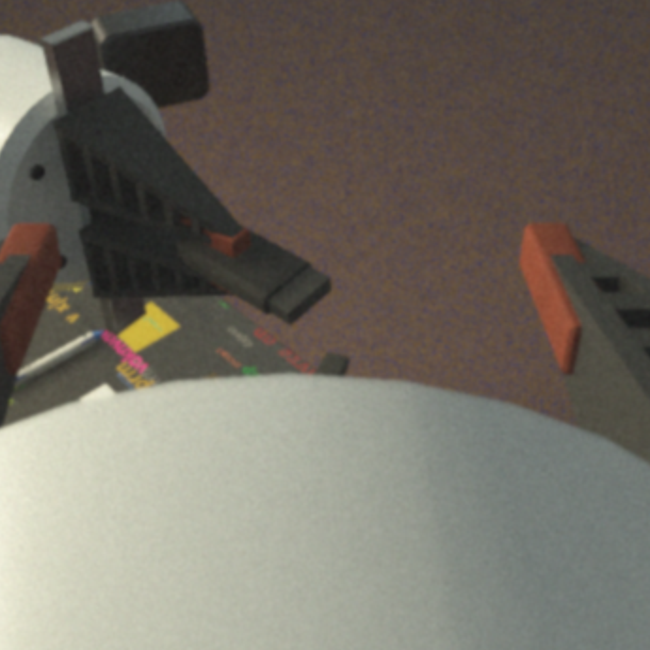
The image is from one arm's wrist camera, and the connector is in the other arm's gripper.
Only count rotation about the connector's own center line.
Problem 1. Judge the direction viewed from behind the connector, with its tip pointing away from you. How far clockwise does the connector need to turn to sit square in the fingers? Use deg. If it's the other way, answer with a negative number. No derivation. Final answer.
-4.8
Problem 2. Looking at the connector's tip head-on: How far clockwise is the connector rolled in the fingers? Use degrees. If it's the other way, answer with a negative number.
-4.8
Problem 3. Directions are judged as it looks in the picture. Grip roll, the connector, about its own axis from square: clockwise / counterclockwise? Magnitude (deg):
counterclockwise, 4.8°
